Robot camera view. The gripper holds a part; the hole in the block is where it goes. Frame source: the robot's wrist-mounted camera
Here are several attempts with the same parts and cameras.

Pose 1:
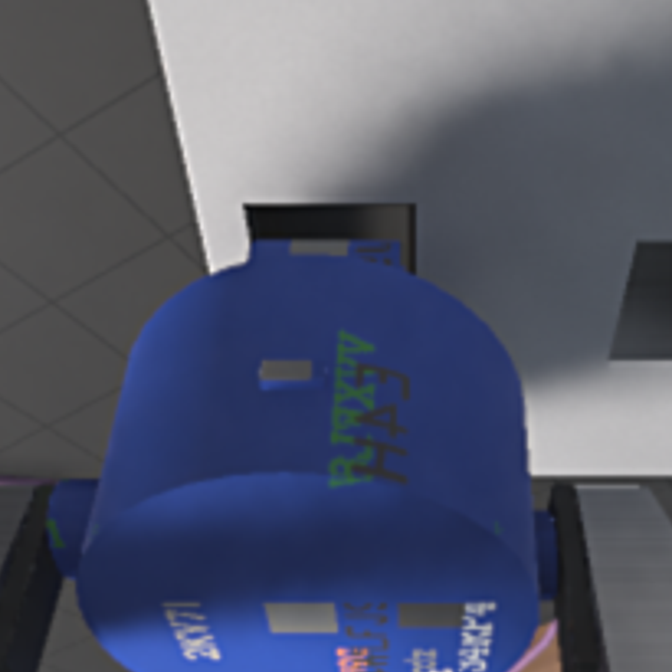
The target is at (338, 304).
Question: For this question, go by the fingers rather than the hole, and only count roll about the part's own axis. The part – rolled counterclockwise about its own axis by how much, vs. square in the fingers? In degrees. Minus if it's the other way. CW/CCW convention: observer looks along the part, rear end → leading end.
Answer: 0

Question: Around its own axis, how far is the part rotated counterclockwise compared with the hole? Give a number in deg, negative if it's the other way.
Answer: 0

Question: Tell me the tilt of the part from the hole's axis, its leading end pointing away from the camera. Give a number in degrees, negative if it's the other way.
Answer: 0

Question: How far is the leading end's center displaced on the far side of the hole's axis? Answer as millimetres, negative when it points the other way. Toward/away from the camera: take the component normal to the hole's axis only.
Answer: 0

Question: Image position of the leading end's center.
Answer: (336, 328)

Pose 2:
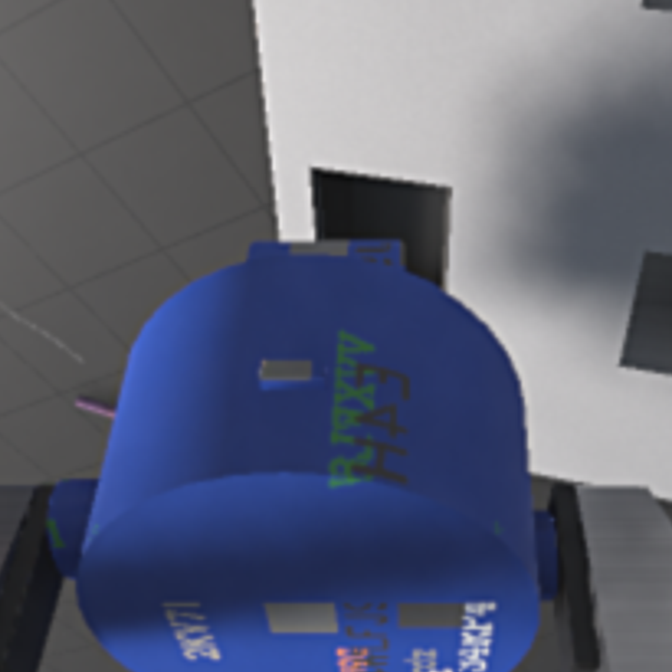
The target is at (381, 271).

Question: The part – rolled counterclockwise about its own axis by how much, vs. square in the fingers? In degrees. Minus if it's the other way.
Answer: 0

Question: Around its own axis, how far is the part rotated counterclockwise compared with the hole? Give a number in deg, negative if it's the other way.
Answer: 0

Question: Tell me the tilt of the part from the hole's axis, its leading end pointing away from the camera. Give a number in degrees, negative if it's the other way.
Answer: 0

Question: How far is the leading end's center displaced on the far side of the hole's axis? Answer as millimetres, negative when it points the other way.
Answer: -7

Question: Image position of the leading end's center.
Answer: (336, 328)

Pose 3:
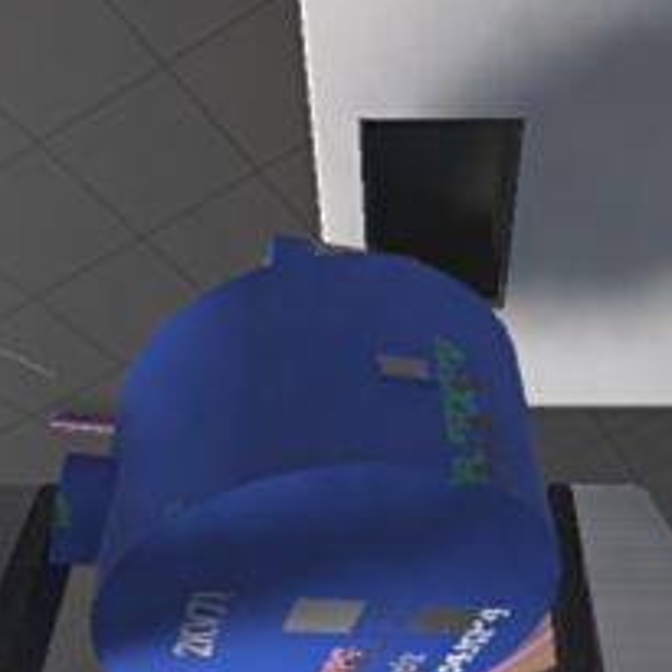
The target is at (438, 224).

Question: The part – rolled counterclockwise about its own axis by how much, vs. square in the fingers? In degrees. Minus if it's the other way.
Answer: -19

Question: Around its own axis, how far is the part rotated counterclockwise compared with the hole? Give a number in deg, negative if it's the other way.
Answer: -19

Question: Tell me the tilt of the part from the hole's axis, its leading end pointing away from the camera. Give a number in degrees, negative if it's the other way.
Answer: +1

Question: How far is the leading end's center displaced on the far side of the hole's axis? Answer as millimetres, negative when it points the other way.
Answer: +5

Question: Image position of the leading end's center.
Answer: (314, 331)

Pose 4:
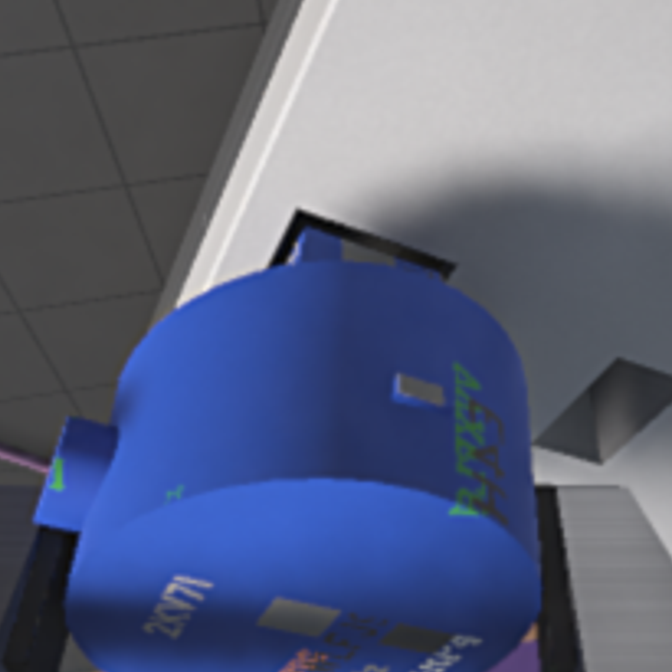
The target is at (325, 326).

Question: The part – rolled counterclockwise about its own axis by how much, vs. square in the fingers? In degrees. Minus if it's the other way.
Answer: -26

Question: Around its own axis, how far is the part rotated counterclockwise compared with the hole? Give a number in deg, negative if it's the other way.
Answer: 0

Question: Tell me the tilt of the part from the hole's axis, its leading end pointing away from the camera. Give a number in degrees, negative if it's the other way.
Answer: 0

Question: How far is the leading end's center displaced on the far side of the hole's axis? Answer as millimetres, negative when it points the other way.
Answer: 0

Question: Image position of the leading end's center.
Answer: (326, 328)

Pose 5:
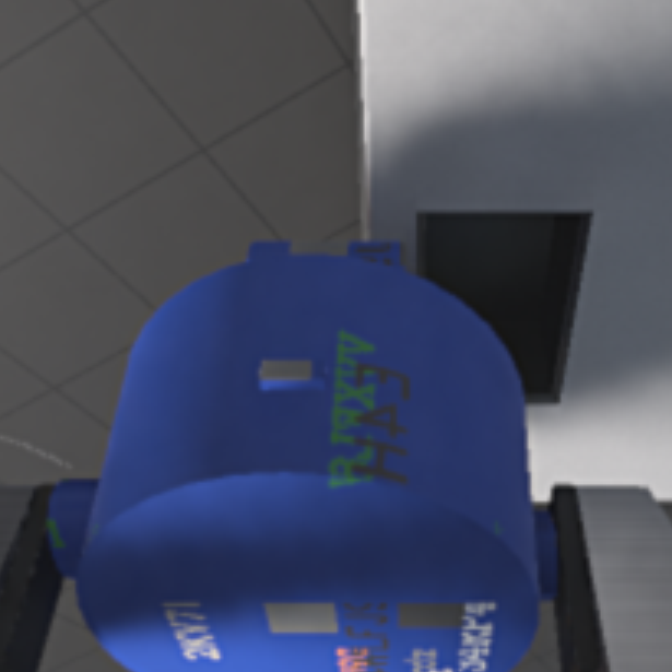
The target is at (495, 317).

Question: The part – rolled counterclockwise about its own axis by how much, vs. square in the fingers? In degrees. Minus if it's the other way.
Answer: 0

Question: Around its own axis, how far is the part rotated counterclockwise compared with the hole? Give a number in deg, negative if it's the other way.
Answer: 0

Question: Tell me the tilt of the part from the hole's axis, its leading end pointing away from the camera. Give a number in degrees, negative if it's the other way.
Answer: -3

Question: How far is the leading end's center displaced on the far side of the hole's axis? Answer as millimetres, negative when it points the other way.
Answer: 0

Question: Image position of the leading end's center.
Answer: (336, 328)

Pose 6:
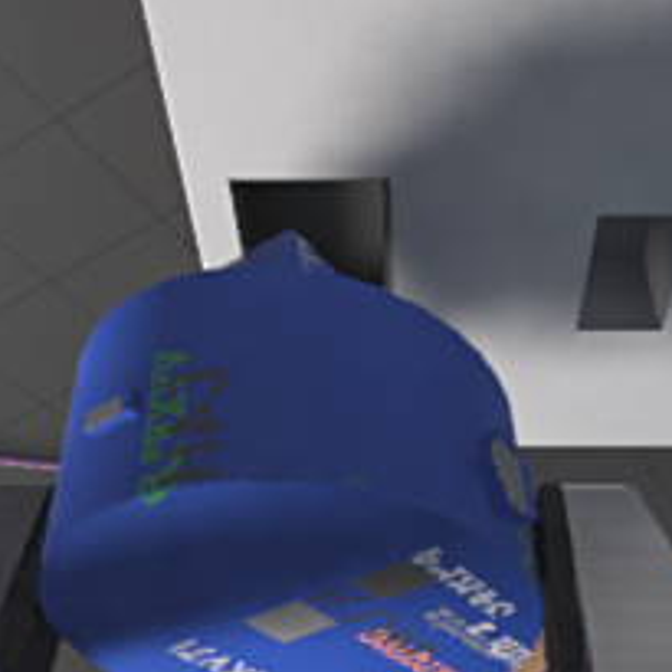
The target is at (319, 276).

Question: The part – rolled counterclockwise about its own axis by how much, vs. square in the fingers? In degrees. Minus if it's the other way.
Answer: +32

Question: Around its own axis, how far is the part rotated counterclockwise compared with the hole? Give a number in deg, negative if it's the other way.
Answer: +32

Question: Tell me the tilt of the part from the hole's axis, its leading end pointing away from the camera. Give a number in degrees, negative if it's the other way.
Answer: +1

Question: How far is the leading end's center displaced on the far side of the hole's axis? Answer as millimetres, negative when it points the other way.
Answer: -2

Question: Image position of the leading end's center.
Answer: (309, 329)

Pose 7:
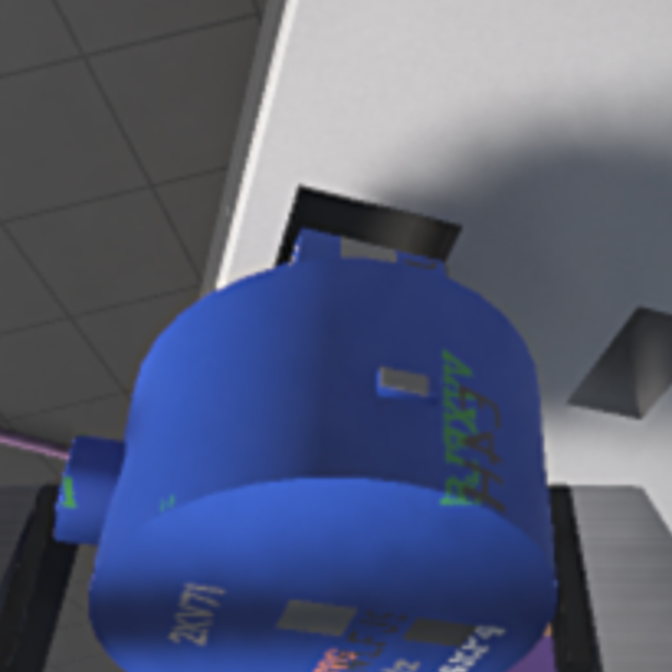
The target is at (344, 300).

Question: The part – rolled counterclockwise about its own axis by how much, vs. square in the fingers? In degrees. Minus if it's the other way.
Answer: -18

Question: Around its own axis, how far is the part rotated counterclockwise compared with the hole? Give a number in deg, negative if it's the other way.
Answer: 0

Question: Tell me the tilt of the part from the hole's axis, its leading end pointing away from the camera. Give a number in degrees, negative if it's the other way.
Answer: 0

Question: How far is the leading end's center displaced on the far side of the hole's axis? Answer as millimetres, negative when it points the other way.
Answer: 0

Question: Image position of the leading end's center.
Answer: (341, 327)

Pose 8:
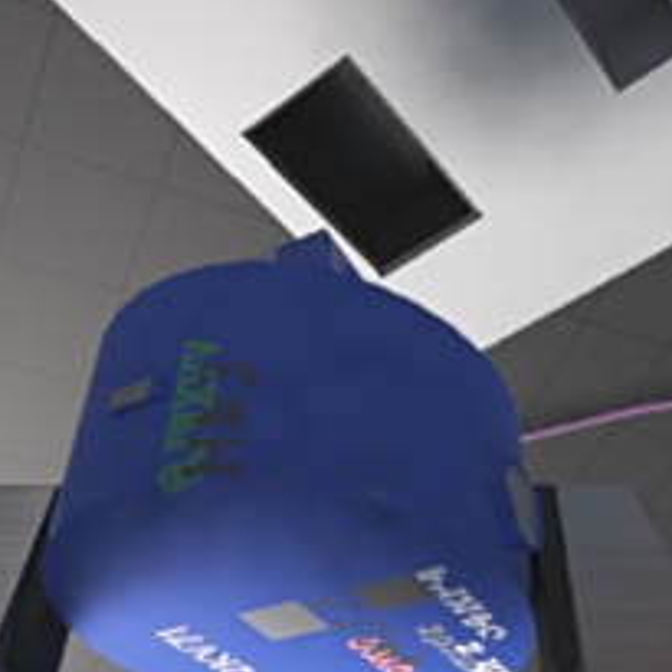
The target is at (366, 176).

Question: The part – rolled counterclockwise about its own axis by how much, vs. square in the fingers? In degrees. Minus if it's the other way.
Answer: +26

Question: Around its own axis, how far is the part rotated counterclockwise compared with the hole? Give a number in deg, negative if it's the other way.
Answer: -10

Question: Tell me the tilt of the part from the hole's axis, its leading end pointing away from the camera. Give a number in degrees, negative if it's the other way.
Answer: -7

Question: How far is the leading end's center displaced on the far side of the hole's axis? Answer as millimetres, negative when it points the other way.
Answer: +4

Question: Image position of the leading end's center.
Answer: (327, 328)
